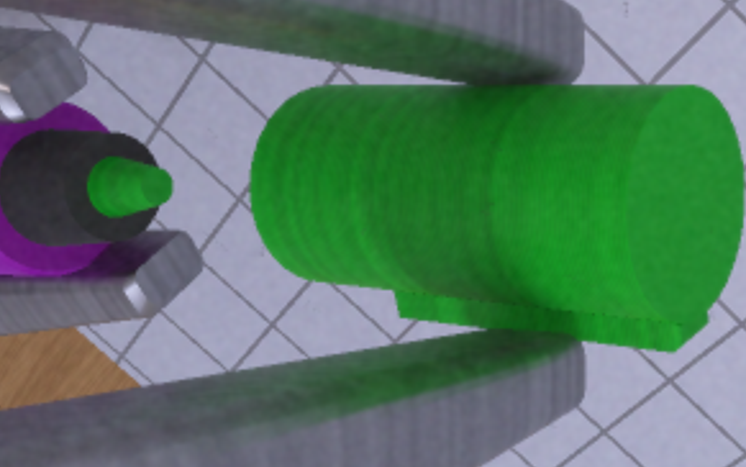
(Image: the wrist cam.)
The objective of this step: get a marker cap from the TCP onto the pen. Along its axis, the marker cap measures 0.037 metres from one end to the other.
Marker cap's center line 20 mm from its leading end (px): (506, 194)
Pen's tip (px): (157, 186)
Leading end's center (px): (328, 184)
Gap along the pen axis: 28.9 mm
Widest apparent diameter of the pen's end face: 37 px
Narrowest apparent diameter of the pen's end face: 32 px
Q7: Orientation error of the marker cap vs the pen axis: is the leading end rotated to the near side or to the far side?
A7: Far side
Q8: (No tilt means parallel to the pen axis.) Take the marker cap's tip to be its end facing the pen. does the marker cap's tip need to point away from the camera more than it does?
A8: no
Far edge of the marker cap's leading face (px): (398, 183)
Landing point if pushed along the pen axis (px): (109, 187)
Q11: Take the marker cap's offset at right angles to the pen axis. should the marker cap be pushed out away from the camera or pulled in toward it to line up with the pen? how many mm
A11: pushed out away from the camera, 5.6 mm
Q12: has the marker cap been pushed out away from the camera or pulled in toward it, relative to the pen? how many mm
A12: pulled in toward the camera, 5.6 mm
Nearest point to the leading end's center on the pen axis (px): (372, 183)
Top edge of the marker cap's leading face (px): (329, 85)
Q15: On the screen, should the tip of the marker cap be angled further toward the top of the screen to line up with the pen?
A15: No
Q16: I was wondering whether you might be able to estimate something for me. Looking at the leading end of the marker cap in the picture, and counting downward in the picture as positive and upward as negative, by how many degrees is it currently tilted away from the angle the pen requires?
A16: -2.8°
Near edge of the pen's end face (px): (141, 186)
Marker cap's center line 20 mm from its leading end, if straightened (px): (515, 181)
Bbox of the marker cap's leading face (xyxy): [247, 86, 398, 281]
